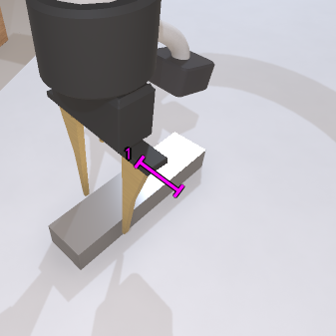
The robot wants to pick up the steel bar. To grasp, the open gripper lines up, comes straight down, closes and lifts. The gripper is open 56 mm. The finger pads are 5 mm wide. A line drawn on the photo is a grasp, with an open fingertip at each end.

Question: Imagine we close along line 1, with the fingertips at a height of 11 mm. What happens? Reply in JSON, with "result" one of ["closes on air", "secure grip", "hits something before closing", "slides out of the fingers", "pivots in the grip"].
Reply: {"result": "pivots in the grip"}
